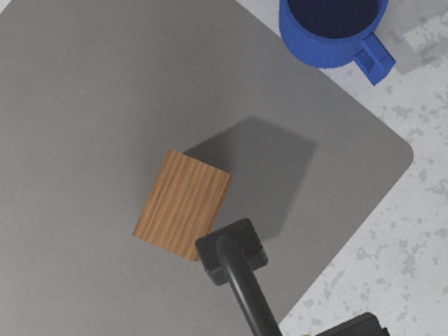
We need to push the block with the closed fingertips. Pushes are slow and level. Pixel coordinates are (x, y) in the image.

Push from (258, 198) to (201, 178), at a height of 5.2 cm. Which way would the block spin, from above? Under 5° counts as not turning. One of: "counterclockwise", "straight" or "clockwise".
counterclockwise
